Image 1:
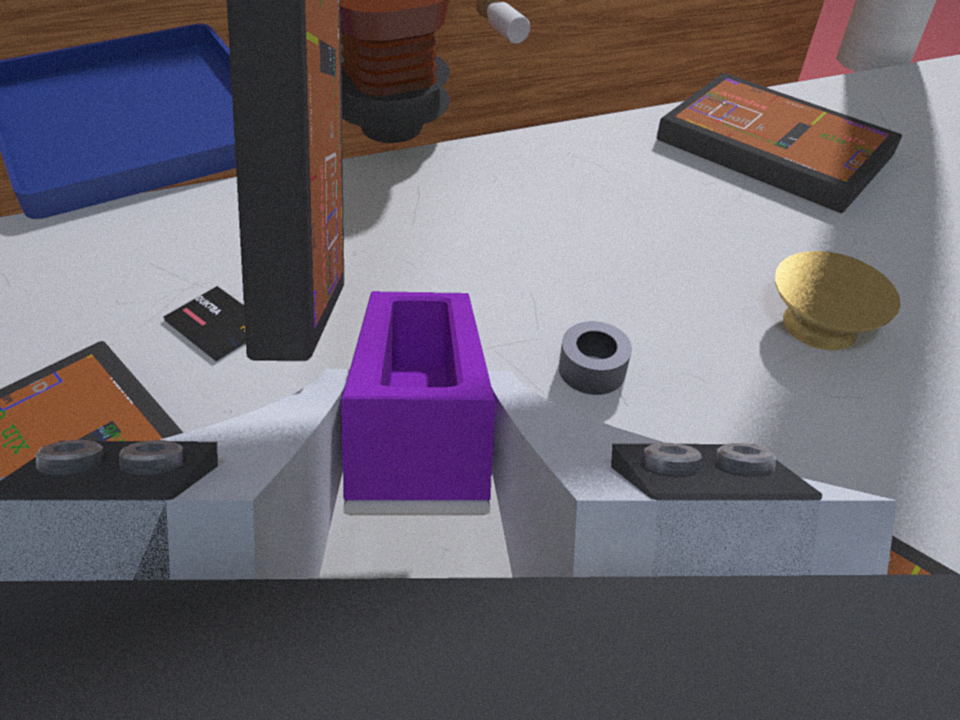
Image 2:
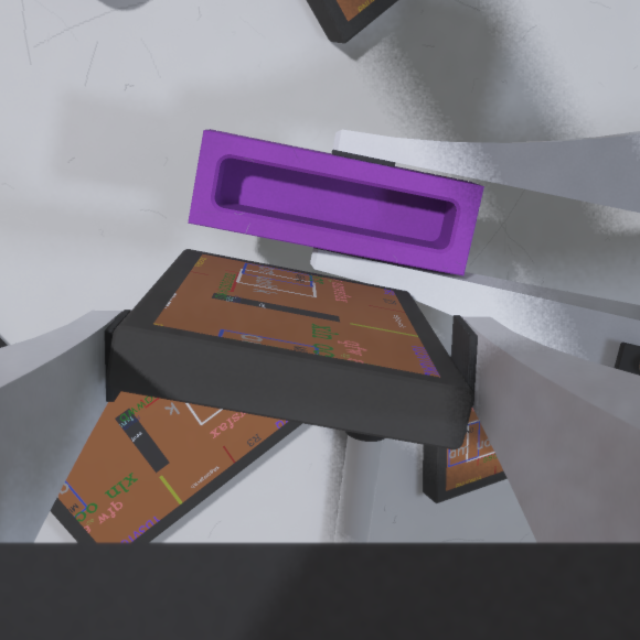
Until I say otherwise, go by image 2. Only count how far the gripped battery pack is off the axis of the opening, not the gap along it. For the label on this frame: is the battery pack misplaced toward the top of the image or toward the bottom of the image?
Bottom
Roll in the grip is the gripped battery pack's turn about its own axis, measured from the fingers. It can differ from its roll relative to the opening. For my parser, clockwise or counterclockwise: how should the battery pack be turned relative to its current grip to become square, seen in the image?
counterclockwise
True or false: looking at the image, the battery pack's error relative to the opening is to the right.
False
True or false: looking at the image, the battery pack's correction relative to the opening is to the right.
True
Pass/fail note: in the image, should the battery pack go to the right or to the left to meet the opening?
To the right
